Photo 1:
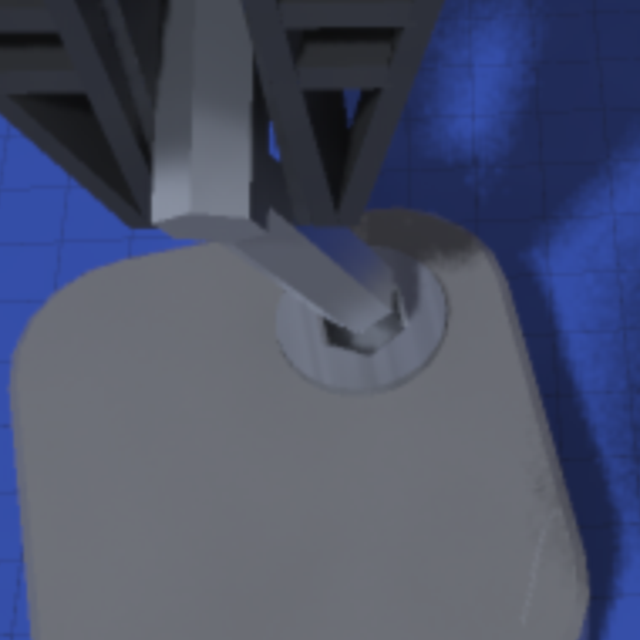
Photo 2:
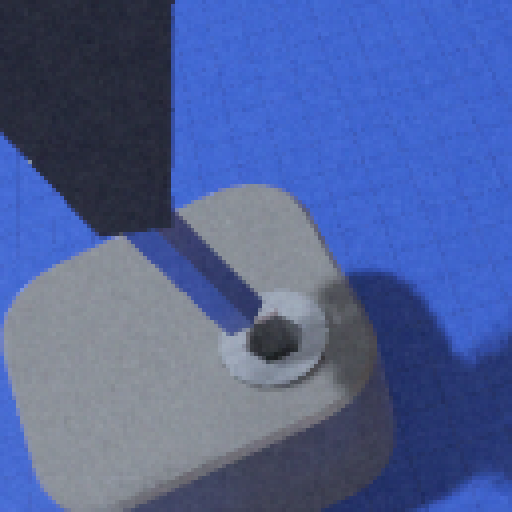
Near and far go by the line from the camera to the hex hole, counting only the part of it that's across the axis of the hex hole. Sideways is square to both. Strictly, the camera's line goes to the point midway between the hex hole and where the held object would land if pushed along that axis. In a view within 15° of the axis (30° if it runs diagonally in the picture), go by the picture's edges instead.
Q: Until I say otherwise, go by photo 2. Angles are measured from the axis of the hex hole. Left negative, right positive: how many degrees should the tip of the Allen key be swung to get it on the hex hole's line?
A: -18°

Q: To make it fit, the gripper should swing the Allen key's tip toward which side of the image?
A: Left

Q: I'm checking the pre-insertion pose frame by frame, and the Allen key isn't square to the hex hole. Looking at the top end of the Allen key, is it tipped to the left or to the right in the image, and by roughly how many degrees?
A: To the left, about 18°

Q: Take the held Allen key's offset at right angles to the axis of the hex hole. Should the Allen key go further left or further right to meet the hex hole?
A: right

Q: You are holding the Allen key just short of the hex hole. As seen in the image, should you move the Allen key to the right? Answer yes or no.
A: Yes

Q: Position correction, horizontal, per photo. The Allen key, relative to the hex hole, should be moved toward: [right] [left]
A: Right

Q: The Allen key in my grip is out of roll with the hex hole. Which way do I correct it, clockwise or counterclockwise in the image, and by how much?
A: Counterclockwise, by 15°.

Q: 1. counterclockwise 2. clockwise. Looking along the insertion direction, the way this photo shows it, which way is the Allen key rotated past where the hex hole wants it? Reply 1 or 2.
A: 2

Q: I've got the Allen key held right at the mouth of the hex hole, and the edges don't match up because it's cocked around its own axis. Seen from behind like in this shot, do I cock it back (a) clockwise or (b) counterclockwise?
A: b

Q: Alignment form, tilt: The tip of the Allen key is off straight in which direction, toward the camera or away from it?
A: The tip is off straight by 12° toward the camera.

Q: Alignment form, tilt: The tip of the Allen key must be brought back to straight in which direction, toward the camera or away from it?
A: The tip must be brought back 12° away from the camera.
